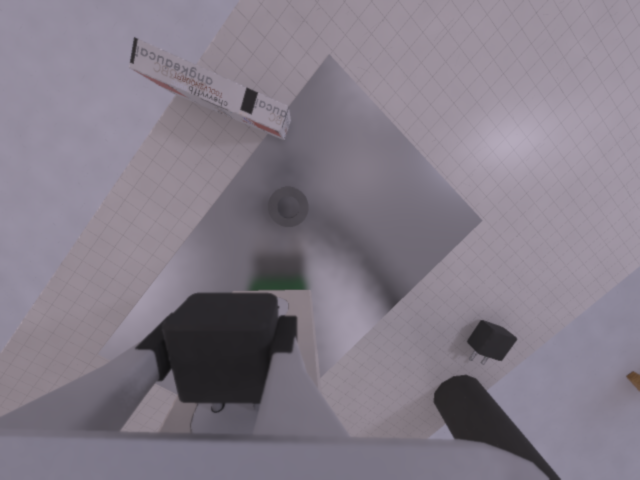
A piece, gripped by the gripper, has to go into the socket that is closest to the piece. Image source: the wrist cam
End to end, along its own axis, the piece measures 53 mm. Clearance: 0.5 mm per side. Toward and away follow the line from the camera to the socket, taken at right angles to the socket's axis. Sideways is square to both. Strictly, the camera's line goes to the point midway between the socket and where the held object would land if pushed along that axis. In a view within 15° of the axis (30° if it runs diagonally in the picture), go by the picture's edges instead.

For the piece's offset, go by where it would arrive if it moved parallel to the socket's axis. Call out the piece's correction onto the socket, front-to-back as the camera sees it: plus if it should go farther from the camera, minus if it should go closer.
+1.4 mm
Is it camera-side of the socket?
Yes.
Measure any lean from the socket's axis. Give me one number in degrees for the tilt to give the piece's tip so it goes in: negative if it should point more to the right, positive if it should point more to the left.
+2°
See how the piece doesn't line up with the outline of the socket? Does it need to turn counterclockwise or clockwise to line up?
counterclockwise
